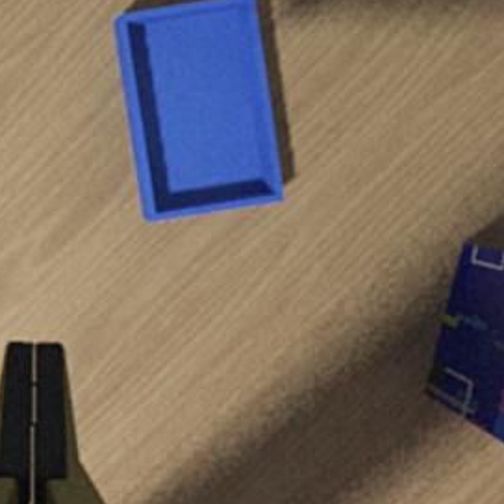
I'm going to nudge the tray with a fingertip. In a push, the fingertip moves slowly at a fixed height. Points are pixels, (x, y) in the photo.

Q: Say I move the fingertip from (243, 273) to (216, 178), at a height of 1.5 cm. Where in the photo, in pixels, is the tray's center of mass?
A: (194, 110)

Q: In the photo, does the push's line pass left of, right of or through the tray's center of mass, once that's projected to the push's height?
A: Through it

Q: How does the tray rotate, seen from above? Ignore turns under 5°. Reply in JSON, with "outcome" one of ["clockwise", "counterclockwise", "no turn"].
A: {"outcome": "no turn"}
